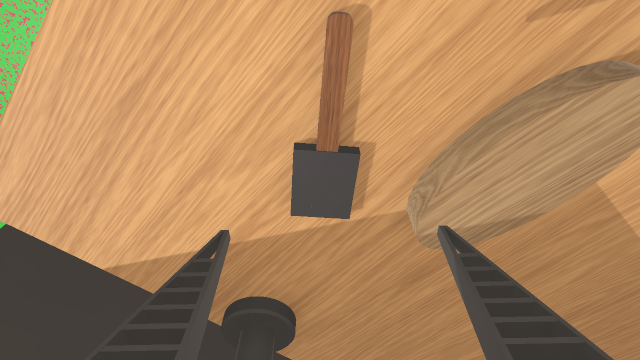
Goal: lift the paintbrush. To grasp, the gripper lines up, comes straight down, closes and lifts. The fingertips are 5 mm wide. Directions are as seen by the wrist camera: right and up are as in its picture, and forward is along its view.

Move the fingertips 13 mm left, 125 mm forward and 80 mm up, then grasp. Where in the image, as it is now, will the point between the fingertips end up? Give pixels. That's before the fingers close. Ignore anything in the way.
(310, 106)

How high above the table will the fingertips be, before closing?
7 mm

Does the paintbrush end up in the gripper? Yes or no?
Yes
